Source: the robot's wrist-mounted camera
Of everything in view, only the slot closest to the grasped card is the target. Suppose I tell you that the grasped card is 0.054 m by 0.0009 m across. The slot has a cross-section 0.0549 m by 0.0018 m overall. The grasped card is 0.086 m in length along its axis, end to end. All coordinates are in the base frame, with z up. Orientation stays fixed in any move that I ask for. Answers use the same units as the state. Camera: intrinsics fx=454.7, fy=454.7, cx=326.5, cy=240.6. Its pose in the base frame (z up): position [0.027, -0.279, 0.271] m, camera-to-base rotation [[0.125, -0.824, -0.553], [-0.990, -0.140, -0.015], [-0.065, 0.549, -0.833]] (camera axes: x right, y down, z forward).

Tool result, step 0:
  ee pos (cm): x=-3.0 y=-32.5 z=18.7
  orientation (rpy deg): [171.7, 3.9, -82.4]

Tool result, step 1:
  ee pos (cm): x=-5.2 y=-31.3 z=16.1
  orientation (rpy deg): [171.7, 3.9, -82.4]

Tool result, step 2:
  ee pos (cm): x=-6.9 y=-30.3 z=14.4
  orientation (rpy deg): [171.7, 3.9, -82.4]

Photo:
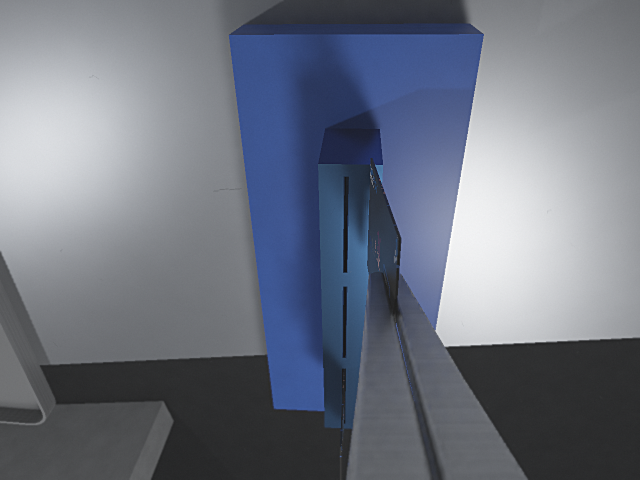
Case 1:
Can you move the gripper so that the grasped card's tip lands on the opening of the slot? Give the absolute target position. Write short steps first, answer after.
Now at x=-6.9 y=-30.3 z=14.4
Move by x=-1.2 y=1.0 z=-0.4
x: -6.9 - 1.2 = -8.1
y: -30.3 + 1.0 = -29.3
z: 14.4 - 0.4 = 14.0
Final answer: x=-8.1 y=-29.3 z=14.0
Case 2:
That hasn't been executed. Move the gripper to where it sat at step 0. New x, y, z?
x=-3.0 y=-32.5 z=18.7
